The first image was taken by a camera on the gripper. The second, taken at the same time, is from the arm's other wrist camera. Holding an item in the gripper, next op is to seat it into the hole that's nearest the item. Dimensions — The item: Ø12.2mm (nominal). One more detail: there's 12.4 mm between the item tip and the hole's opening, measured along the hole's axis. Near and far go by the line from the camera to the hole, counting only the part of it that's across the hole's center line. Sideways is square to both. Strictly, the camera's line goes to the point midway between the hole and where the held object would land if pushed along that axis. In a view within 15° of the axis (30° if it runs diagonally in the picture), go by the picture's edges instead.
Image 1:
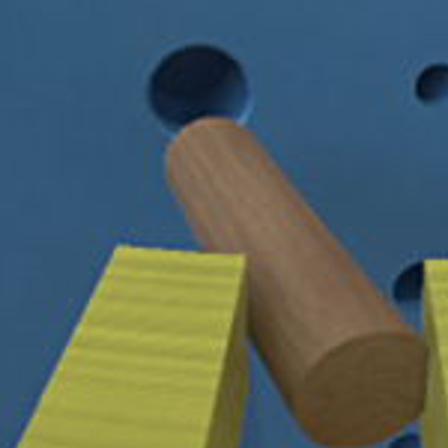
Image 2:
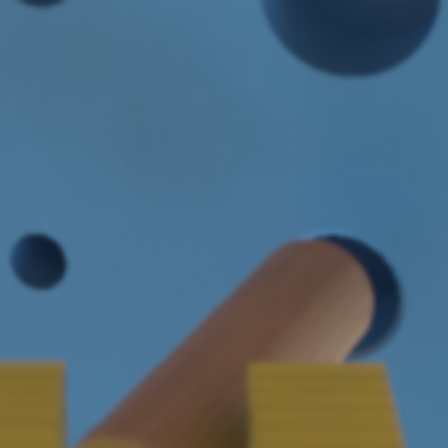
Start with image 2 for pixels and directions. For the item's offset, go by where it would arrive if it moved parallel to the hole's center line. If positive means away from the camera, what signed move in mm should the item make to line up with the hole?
+4 mm
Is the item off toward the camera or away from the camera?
toward the camera
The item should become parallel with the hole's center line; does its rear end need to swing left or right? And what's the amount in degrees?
right, 6°
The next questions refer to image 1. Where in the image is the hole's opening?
[200, 95]
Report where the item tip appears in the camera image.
[212, 162]
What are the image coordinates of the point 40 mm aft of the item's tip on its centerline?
[324, 332]
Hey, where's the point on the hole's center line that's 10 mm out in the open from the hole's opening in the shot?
[208, 121]
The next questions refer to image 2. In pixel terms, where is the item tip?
[314, 296]
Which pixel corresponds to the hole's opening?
[336, 296]
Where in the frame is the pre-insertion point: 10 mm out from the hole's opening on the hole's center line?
[318, 331]
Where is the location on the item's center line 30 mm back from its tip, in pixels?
[209, 412]
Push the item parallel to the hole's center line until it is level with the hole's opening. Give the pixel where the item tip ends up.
[336, 255]
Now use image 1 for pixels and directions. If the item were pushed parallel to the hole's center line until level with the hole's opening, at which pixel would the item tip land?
[201, 127]
